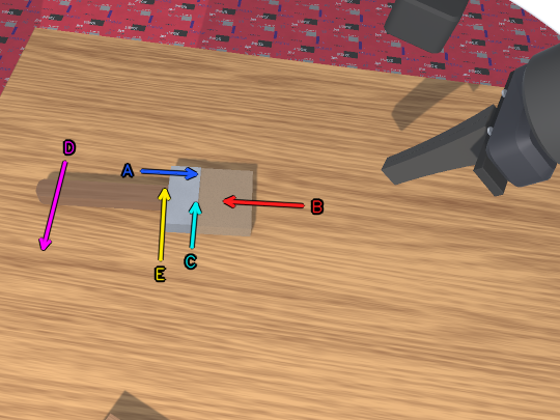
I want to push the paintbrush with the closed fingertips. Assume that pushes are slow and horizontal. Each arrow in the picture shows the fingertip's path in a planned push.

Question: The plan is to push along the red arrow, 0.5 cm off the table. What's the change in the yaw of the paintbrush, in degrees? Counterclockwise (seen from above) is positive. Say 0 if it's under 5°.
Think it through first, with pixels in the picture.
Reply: The push goes from [302, 205] to [225, 201].
In the picture, it goes mostly left.
The center of mass is at [171, 198].
The push's line passes through the center of mass.
Pushing left, through the center of mass, slides it with almost no turn.
Answer: 0
